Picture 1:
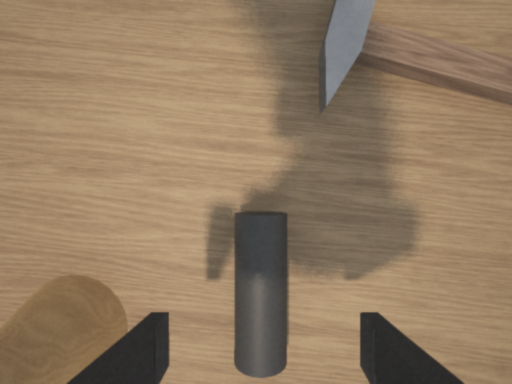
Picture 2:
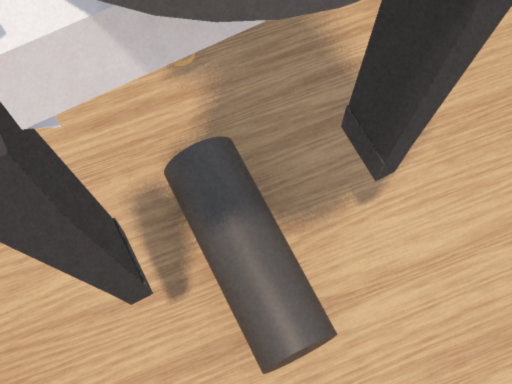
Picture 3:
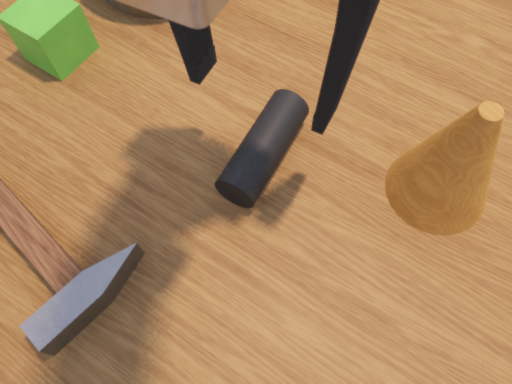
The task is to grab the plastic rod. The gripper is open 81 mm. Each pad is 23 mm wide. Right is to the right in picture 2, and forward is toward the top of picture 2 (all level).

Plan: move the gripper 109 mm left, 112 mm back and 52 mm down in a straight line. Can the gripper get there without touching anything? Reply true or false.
false
